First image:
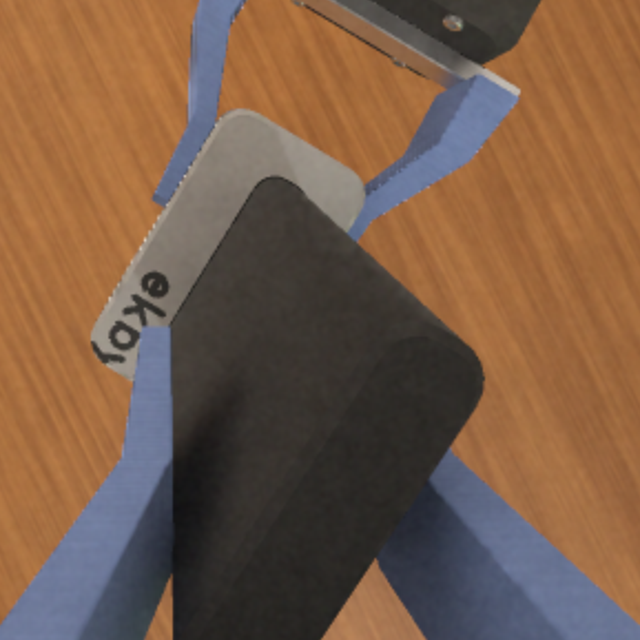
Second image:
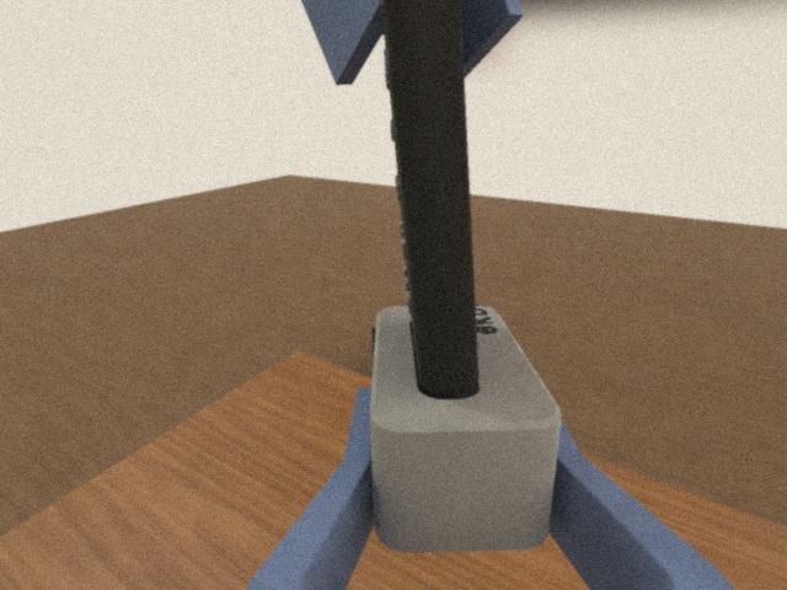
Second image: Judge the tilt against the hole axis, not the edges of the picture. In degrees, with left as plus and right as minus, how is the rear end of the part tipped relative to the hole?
+4.7°
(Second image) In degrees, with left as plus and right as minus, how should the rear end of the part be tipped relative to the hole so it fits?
-4.7°
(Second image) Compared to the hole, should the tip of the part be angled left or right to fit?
Left.
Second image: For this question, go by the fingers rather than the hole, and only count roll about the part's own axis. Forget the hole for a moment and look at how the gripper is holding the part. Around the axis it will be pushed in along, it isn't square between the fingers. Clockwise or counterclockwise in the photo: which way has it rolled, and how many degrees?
clockwise, 31.5 degrees
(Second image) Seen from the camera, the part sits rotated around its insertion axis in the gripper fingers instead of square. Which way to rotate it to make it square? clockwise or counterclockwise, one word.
counterclockwise
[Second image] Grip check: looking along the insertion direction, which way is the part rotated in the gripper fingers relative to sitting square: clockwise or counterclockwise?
Clockwise
